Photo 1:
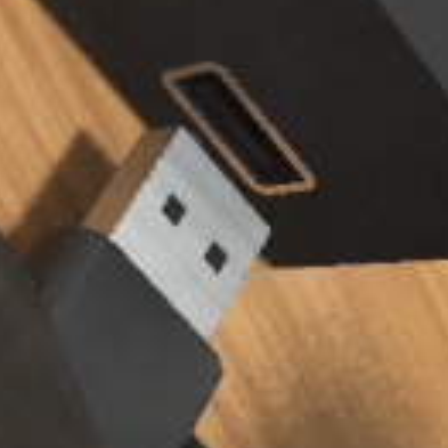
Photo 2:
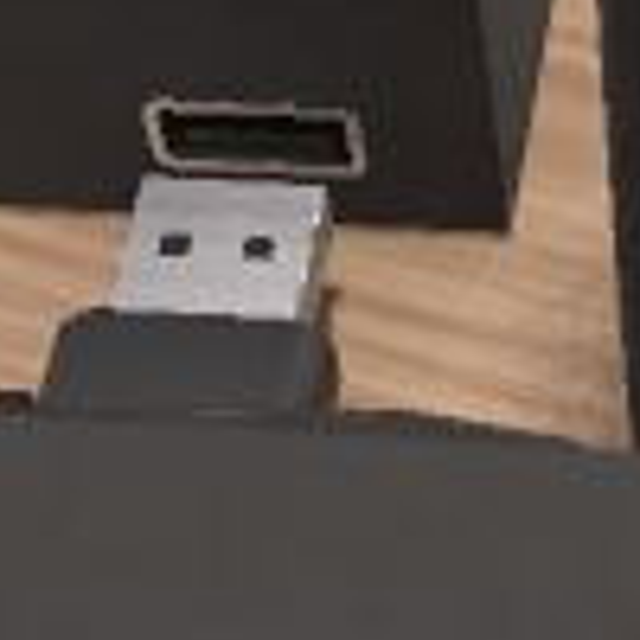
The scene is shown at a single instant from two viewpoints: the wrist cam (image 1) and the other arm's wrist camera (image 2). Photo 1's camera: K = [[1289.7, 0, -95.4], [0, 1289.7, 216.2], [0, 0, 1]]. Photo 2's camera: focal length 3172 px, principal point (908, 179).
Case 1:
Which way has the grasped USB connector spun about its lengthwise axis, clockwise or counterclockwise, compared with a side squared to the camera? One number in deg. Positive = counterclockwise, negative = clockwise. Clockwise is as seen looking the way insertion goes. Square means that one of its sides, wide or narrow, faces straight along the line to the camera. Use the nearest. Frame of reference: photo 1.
-33

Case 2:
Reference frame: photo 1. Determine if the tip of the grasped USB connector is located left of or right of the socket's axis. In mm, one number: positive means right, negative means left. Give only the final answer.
0

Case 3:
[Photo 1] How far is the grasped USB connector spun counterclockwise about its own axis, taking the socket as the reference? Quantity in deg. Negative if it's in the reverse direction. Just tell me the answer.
0
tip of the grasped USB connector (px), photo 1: (207, 180)
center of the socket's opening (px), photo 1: (238, 130)
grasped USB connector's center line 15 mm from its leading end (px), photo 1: (114, 332)
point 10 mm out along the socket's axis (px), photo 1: (180, 225)
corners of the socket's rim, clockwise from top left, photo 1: (169, 80), (215, 69), (307, 181), (259, 187)
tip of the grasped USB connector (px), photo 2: (239, 201)
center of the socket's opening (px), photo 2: (255, 138)
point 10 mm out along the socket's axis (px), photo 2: (225, 256)
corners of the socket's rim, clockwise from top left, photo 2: (155, 108), (344, 118), (354, 168), (167, 158)
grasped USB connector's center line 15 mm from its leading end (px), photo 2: (192, 386)
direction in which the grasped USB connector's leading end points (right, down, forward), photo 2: [0.06, -0.76, 0.65]
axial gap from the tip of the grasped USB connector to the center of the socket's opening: 5 mm
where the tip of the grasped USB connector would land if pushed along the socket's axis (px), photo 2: (255, 139)
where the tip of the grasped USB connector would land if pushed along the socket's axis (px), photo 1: (238, 130)
